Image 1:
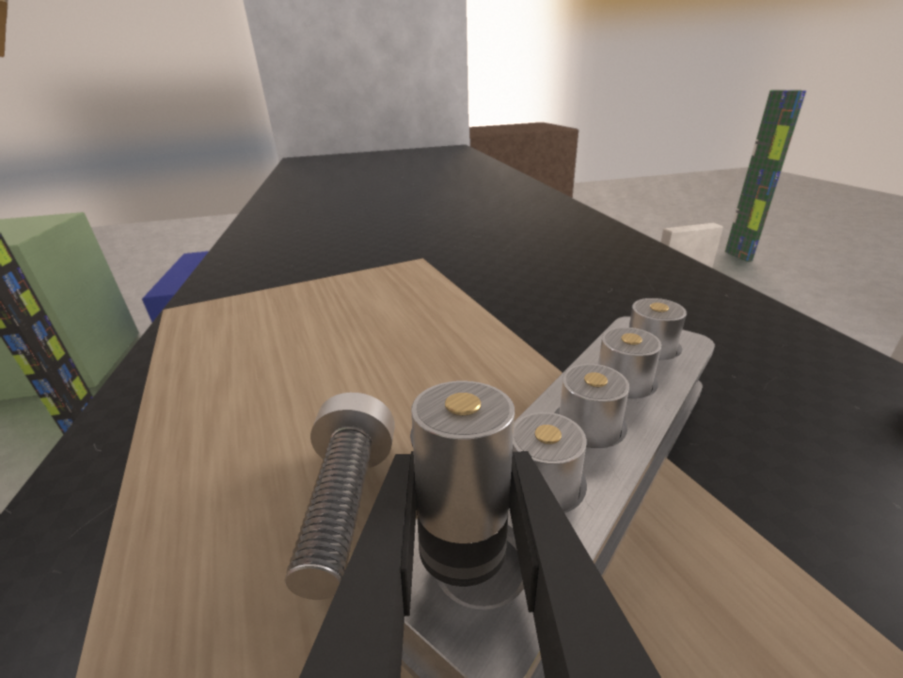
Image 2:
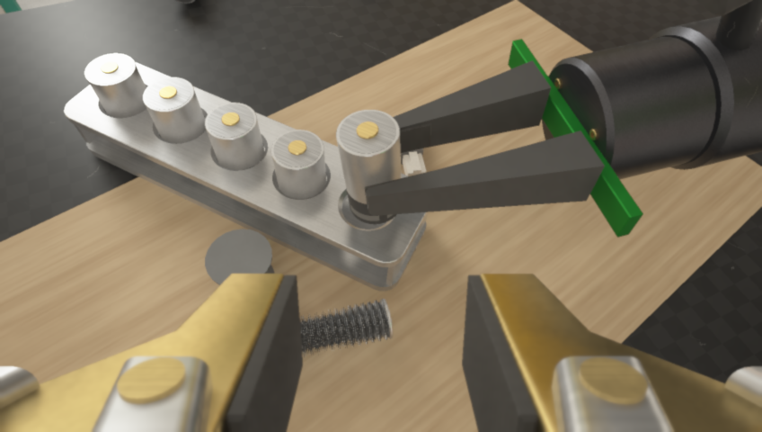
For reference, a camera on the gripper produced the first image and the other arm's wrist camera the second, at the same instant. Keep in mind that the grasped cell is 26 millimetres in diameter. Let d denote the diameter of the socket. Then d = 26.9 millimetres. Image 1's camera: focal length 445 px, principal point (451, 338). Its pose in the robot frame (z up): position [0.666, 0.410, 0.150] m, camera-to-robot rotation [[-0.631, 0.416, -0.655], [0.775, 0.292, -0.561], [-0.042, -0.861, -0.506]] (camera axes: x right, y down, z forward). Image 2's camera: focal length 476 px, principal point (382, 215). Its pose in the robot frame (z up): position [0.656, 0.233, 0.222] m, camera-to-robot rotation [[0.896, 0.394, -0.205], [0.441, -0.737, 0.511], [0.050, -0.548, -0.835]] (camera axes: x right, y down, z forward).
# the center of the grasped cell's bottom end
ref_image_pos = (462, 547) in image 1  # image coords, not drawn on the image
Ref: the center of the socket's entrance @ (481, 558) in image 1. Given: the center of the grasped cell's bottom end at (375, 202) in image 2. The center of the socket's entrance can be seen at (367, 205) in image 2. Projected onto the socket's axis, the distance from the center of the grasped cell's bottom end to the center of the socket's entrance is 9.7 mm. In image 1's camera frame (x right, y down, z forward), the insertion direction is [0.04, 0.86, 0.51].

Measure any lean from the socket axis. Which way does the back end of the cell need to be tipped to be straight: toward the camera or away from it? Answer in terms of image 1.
The back end needs to be tipped toward the camera.
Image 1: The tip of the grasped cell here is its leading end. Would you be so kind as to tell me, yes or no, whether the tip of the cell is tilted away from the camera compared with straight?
No
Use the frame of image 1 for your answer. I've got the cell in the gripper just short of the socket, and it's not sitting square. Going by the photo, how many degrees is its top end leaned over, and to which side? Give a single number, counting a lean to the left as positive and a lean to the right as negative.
-2°
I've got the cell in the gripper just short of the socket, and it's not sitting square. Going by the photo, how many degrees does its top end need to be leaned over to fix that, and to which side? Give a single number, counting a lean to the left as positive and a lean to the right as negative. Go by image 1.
2°
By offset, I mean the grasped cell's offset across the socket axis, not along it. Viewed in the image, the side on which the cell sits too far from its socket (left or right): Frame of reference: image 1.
Left
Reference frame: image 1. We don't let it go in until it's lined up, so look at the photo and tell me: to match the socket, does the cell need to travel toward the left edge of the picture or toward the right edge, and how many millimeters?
Toward the right edge, 6 mm
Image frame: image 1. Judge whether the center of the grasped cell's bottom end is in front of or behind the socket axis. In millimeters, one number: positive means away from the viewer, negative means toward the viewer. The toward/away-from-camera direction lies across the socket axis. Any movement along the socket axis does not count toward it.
-3
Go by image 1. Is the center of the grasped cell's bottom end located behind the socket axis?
no
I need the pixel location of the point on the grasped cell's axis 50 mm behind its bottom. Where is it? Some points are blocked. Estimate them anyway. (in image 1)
(462, 405)
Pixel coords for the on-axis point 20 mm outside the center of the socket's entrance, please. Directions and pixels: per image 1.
(480, 516)
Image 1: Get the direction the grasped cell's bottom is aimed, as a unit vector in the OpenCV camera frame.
[0.01, 0.91, 0.42]
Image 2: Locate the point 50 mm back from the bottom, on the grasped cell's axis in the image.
(367, 131)
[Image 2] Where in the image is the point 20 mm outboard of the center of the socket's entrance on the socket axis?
(368, 181)
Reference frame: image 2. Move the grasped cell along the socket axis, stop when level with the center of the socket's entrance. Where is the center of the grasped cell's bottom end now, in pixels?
(375, 213)
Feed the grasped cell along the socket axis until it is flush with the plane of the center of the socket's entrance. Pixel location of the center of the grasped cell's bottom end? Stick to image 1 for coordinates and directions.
(463, 567)
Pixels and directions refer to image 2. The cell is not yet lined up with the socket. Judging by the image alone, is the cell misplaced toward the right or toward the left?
Toward the right
